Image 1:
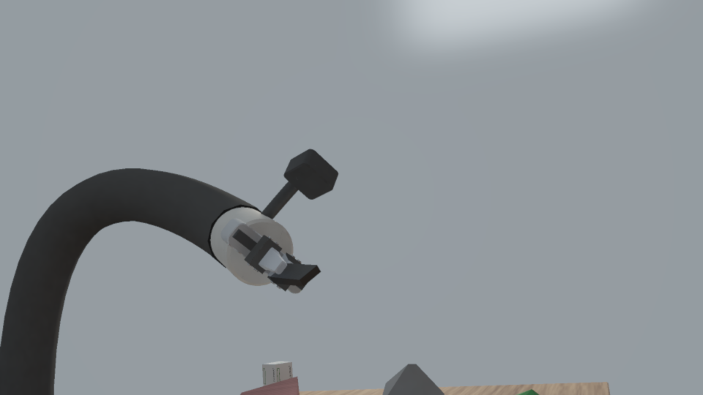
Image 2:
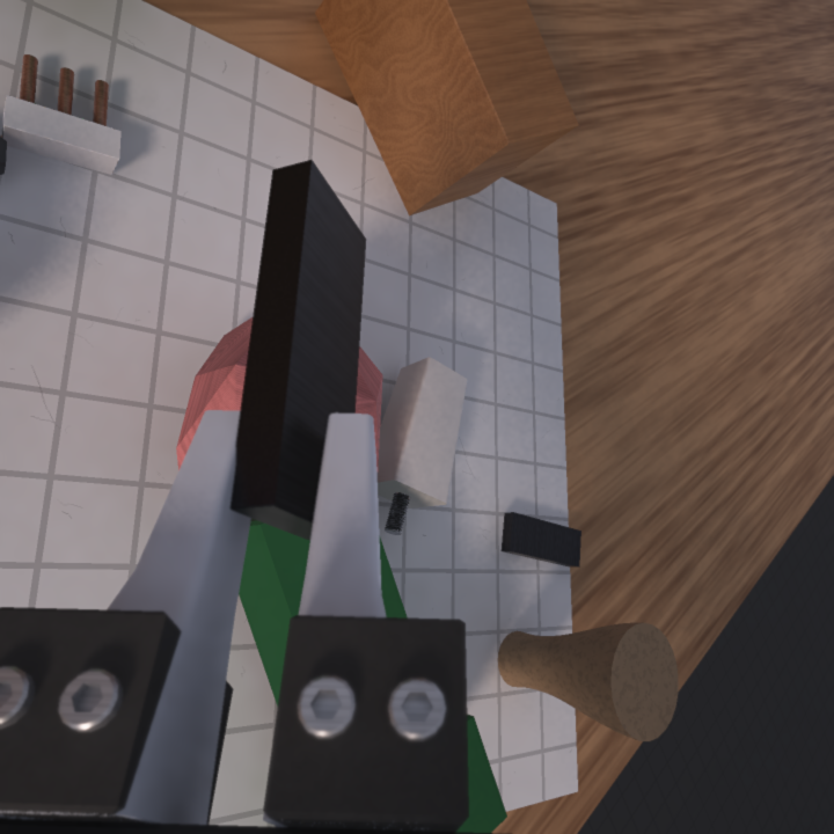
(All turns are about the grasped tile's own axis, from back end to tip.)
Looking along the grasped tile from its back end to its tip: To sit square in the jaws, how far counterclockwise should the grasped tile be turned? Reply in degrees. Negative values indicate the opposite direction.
-20

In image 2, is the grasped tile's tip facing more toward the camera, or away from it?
Away
